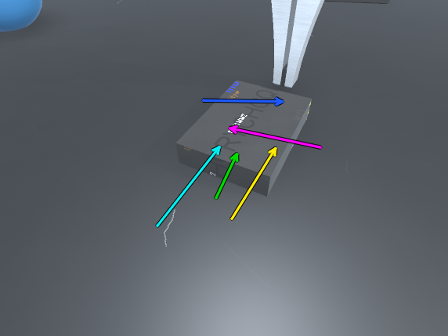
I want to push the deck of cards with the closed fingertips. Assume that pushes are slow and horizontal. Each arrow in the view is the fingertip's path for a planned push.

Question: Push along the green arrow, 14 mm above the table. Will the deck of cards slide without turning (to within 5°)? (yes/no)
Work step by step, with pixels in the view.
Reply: The push goes from [216, 198] to [236, 154].
In the view, it goes mostly up.
The center of mass is at [249, 128]. Projected to the push's height, it's at [249, 123].
The push's line passes through the center of mass.
Pushing up, through the center of mass, slides it with almost no turn.
Answer: yes
